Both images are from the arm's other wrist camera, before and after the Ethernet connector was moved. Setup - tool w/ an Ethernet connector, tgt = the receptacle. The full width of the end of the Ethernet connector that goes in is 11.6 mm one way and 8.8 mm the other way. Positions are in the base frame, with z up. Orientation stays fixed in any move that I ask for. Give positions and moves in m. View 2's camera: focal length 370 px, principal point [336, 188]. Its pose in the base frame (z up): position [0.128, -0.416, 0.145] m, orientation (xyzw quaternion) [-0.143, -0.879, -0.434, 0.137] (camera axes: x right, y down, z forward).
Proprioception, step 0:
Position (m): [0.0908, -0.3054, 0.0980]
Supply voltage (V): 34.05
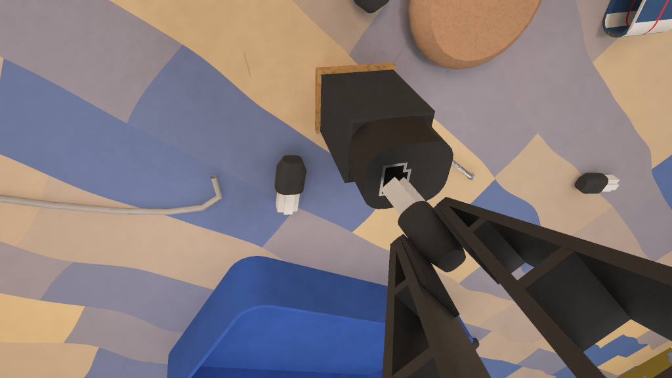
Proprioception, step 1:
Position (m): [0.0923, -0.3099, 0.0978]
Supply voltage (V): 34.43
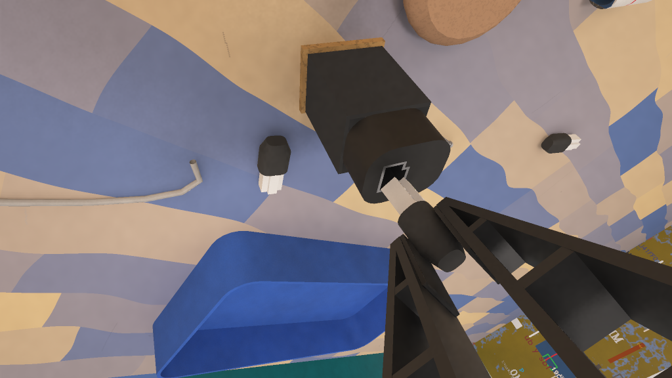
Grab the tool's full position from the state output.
[0.0923, -0.3099, 0.0978]
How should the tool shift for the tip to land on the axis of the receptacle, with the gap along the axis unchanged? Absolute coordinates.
[0.0908, -0.3092, 0.0978]
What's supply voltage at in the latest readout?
34.43 V
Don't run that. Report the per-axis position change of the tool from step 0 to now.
[0.0015, -0.0045, -0.0002]
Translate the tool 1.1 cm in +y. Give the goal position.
[0.0923, -0.2989, 0.0978]
